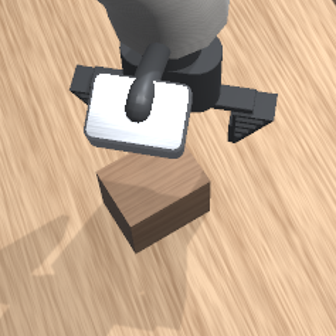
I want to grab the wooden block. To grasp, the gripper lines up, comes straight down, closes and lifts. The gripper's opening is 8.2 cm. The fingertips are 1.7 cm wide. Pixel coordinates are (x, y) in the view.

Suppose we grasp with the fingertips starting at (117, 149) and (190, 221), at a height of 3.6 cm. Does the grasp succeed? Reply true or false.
true
